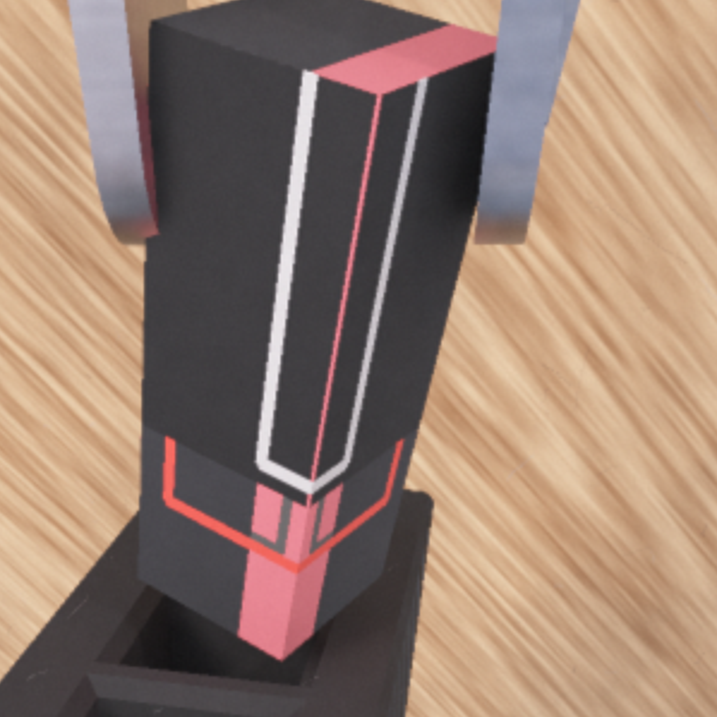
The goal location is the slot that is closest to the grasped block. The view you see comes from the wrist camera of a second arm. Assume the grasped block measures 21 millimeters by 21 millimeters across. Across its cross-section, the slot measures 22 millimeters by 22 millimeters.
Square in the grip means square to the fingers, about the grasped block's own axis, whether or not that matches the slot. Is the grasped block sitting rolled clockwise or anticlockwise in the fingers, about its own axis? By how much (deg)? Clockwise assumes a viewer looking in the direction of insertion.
clockwise, 26°
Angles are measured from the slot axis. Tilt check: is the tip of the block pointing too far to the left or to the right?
left
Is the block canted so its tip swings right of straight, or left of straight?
Left
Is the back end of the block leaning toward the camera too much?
Yes
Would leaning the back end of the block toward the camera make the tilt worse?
Yes
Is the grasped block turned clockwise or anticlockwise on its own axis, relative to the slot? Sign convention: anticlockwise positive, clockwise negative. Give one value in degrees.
-23
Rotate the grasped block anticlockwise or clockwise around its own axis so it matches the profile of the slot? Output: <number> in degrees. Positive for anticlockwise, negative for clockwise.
23
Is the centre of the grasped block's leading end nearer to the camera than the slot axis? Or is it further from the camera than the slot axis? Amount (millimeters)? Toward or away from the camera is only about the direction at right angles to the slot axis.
nearer, 0.1 mm
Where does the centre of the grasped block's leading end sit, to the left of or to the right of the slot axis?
right
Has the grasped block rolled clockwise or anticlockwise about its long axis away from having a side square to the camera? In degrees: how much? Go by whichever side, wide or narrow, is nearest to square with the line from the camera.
clockwise, 31°
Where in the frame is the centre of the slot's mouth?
(226, 623)
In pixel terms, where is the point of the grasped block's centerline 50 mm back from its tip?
(335, 57)
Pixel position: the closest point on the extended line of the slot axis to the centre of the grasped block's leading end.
(226, 576)
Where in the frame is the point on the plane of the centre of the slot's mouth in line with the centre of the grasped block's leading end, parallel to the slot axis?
(260, 623)
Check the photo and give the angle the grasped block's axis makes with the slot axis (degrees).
13°
